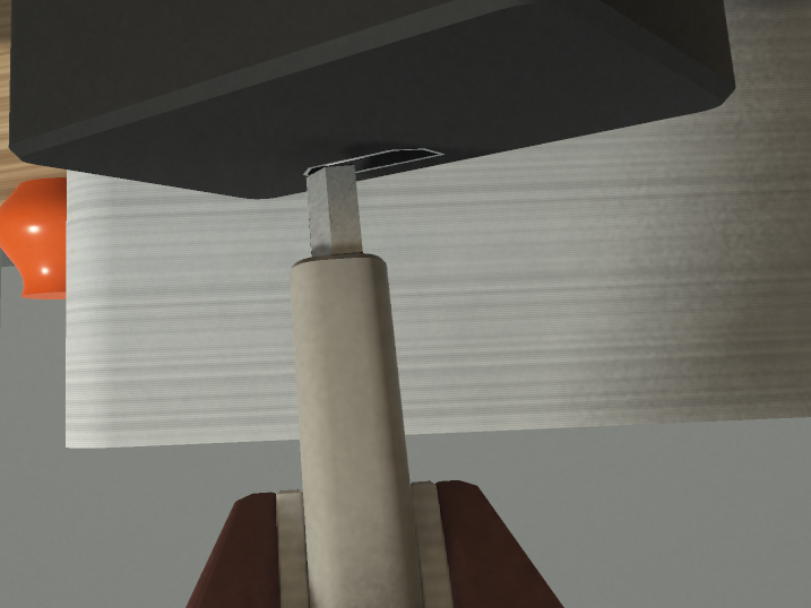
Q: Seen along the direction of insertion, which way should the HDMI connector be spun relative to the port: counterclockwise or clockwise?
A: It should be spun clockwise.

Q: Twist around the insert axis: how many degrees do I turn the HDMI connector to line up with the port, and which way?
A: 51°, clockwise

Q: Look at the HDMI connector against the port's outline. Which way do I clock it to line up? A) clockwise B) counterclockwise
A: A

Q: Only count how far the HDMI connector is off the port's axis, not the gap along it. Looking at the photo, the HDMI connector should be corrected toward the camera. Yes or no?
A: No

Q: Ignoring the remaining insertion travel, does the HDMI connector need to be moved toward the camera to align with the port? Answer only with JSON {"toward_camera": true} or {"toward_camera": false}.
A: {"toward_camera": false}

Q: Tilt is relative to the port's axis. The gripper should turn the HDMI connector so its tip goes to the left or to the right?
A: So the tip goes to the right.

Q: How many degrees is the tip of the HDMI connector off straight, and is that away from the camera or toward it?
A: 13°, away from the camera

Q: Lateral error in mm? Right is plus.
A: -3.7 mm
